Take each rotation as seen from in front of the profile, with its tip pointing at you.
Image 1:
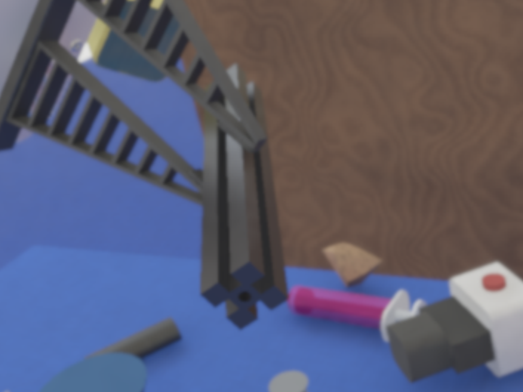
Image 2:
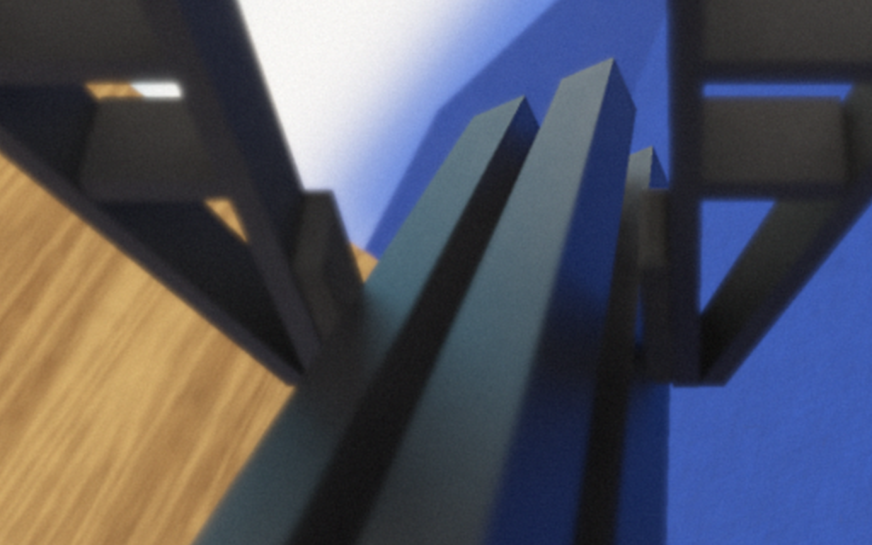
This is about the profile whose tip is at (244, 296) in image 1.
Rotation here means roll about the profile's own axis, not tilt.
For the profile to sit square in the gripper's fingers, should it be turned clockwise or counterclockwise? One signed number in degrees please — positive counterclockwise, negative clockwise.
23
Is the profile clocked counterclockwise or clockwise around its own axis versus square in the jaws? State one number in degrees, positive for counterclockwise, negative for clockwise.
-23
